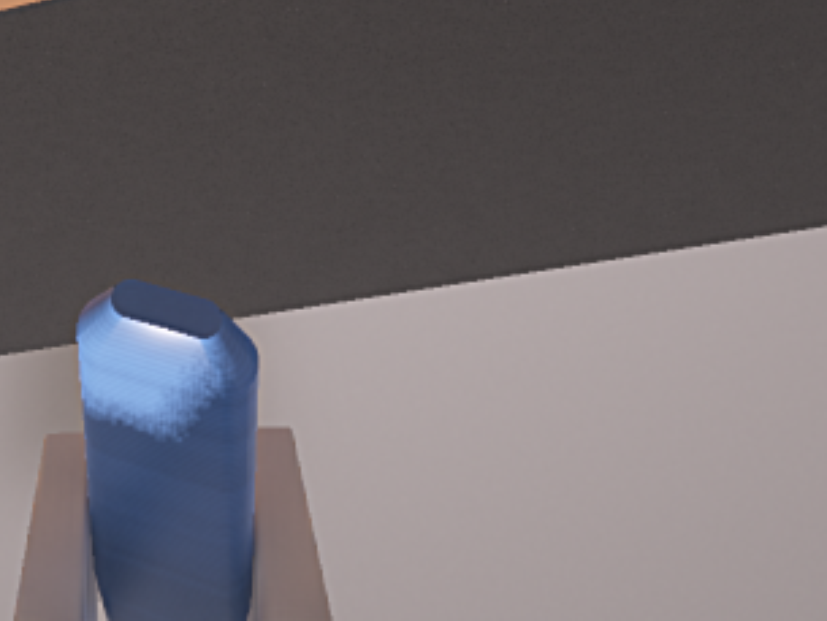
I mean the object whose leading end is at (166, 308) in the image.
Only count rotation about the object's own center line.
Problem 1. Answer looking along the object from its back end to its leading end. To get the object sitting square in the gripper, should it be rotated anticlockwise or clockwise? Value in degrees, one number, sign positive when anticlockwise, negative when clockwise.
-17

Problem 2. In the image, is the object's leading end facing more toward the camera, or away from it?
toward
